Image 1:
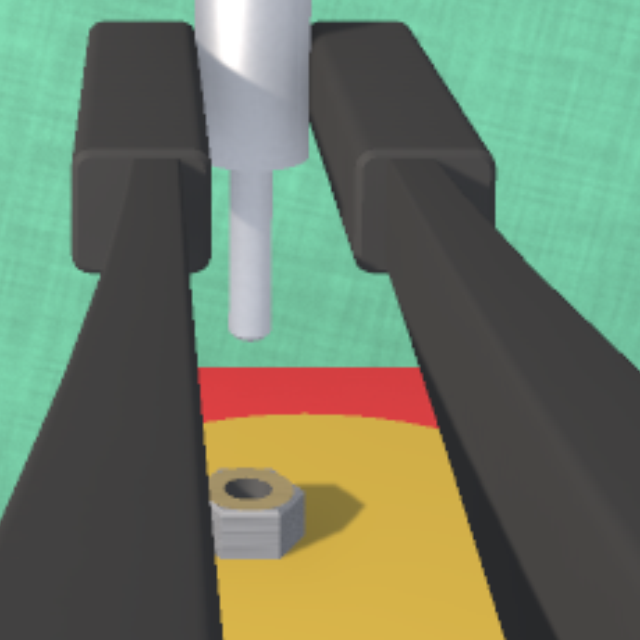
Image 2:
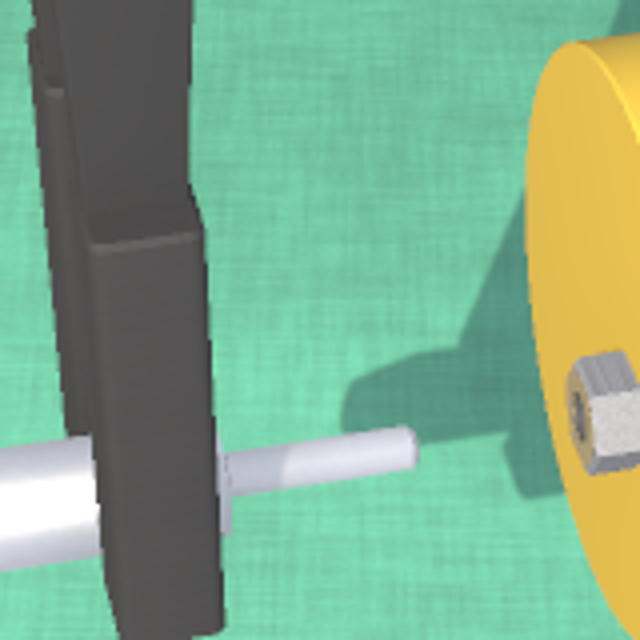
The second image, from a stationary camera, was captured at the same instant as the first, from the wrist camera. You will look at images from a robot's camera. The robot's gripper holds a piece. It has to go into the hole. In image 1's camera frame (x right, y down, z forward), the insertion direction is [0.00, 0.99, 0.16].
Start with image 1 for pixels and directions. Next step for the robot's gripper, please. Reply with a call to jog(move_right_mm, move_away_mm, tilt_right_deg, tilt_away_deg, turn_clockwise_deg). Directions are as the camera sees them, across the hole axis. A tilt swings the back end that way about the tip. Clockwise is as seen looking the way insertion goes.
jog(0.0, -0.3, 0, 0, 0)
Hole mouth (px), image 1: (248, 489)
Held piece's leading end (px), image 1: (249, 335)
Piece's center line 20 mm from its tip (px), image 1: (251, 133)
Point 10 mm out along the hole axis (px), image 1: (249, 391)
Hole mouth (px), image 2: (580, 417)
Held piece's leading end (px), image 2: (415, 446)
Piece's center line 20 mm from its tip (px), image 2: (197, 479)
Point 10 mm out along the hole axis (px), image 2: (473, 434)
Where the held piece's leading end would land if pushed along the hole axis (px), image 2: (579, 420)
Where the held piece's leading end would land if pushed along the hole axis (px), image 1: (248, 487)
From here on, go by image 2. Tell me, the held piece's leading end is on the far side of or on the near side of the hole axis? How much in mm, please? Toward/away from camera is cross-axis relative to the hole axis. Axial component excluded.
0.2 mm to the far side
